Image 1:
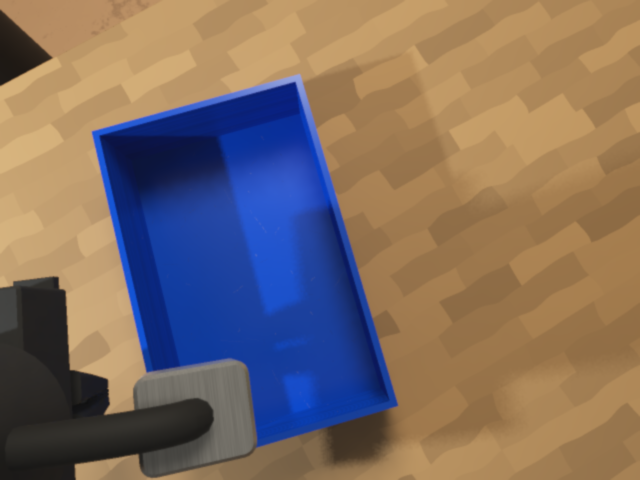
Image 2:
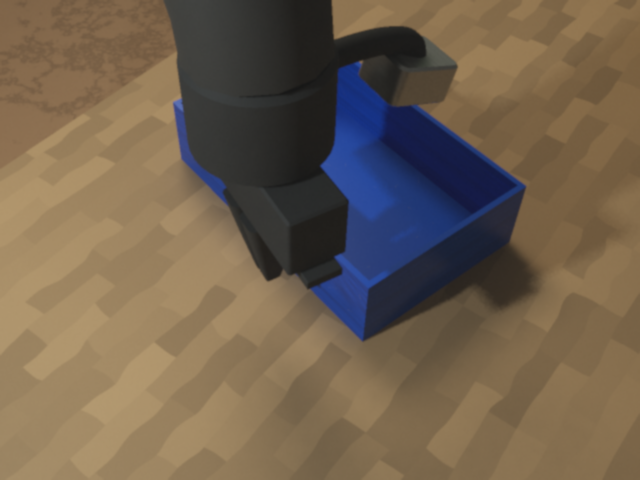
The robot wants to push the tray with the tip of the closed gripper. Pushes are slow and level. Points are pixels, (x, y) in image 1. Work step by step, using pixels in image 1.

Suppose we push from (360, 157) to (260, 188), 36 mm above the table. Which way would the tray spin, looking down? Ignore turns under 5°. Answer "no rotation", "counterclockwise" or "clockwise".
Center of mass: (247, 267)
Looking along the push, its line passes 45 mm right of the center of mass.
Pushing on the right turns it counterclockwise.
Answer: counterclockwise
